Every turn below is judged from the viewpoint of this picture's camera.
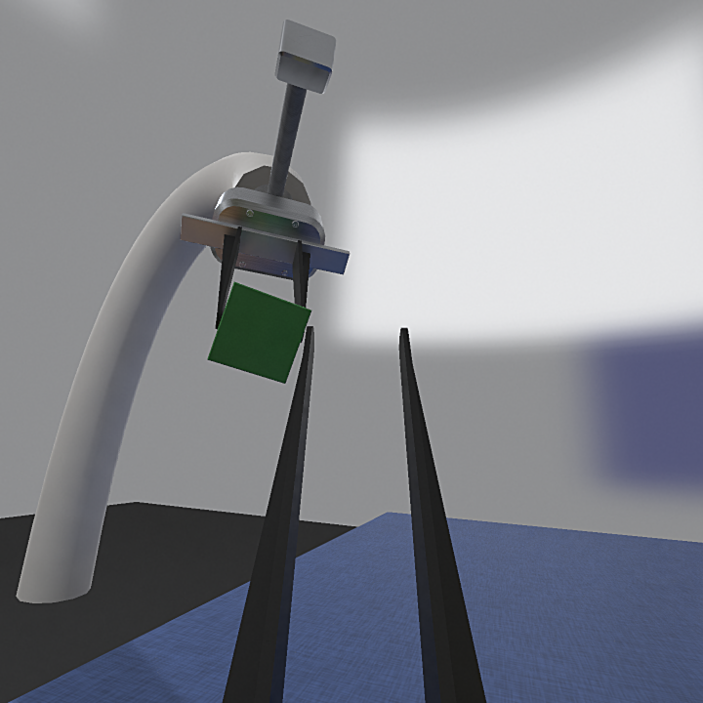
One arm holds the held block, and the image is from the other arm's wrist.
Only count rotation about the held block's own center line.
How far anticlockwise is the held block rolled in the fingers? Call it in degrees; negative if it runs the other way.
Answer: -10
